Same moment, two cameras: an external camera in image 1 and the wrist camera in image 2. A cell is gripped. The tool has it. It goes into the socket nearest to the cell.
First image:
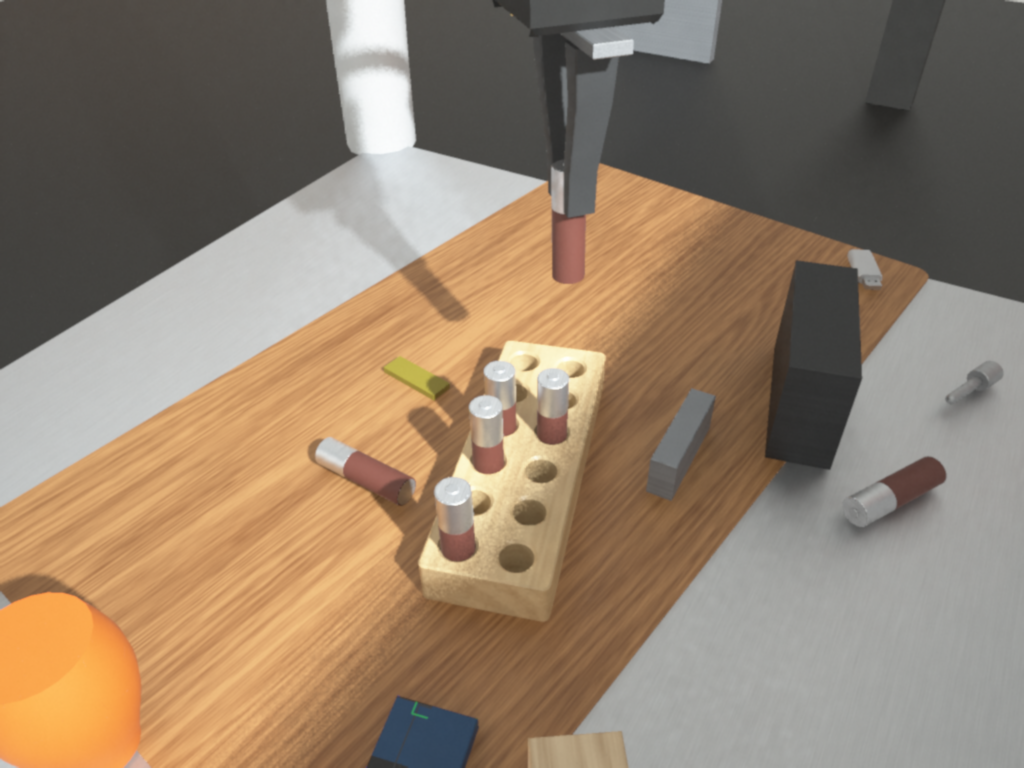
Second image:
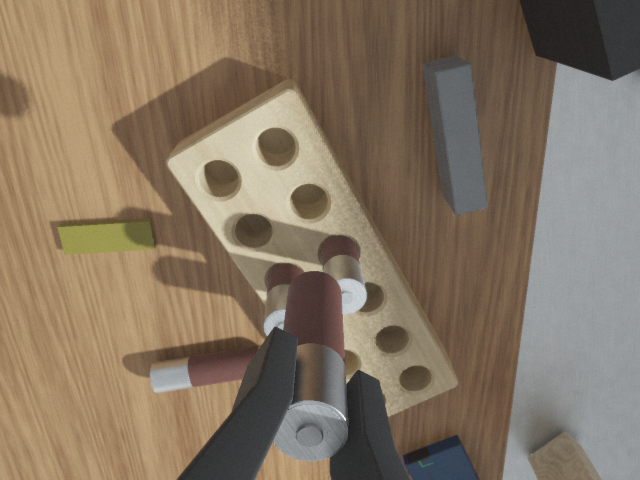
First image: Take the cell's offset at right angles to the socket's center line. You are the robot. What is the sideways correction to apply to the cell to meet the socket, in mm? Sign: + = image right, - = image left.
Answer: -1.5 mm
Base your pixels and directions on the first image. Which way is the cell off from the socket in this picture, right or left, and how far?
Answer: Right, 1.5 mm
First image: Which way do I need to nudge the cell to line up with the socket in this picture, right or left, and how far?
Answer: Left, 1.5 mm
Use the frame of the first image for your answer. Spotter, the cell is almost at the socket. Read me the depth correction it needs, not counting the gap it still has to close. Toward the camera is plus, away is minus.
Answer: +1.8 mm
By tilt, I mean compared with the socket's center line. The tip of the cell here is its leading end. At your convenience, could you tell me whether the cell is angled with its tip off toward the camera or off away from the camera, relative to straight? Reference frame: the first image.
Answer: Toward
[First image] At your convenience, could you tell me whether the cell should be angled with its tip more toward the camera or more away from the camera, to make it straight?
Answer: Away
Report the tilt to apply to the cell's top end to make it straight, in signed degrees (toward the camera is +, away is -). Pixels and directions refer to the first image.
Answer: +2.9°
